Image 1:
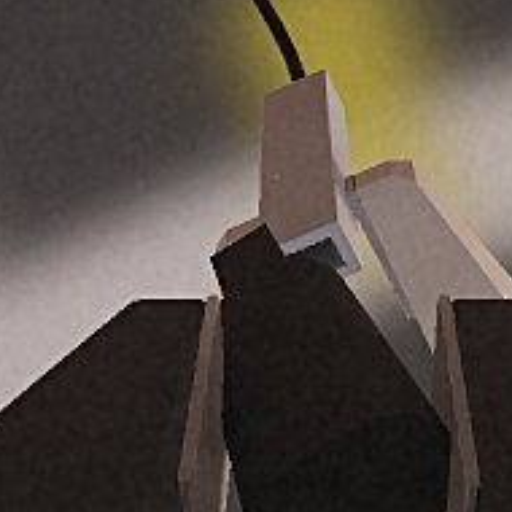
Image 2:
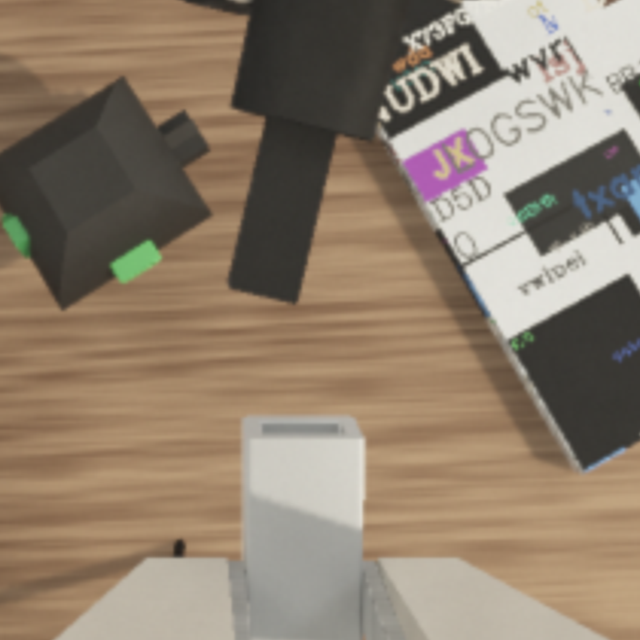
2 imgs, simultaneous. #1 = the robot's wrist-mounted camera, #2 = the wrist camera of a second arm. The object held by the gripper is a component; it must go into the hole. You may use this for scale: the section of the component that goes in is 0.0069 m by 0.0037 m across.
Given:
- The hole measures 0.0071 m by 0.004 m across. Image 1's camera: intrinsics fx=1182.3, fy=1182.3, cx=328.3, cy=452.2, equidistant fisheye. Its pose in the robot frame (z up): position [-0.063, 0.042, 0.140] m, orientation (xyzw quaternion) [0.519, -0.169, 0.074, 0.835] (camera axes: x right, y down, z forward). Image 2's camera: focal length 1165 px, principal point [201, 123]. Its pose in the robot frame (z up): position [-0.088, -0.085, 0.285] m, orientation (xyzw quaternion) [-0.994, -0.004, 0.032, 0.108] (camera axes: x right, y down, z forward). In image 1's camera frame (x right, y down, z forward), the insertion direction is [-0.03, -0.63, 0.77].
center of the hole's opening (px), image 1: [310, 262]
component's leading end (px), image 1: [245, 253]
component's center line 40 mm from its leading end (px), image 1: [332, 445]
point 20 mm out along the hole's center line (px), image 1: [314, 361]
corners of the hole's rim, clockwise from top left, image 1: [275, 261], [330, 237], [345, 264], [290, 287]
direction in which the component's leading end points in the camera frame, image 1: [-0.23, -0.51, 0.83]
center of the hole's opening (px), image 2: [301, 427]
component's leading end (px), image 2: [261, 294]
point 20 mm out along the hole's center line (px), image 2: [301, 208]
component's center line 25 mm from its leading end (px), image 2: [318, 49]
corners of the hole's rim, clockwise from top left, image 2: [261, 421], [337, 421], [343, 433], [263, 433]
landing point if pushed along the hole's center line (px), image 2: [261, 400]
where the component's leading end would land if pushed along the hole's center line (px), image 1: [247, 207]
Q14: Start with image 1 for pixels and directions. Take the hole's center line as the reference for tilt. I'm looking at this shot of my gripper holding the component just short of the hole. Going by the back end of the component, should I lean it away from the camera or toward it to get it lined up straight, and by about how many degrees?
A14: Away from the camera, 8.0°
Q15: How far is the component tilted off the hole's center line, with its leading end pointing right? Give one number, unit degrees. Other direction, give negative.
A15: -10.9
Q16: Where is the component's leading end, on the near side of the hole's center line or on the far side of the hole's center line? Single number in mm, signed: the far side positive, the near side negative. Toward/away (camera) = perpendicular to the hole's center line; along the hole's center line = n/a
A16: -7.3
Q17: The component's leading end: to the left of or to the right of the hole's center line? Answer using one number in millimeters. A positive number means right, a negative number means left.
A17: -7.1
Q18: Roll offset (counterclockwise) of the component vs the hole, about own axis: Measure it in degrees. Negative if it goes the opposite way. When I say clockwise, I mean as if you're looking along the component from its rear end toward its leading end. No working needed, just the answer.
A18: 2.4
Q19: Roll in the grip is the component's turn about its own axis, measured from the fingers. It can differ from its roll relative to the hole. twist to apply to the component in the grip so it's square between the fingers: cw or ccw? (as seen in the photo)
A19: cw
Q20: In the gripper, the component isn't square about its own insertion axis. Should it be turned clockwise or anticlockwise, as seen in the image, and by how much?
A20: clockwise, 28.4°
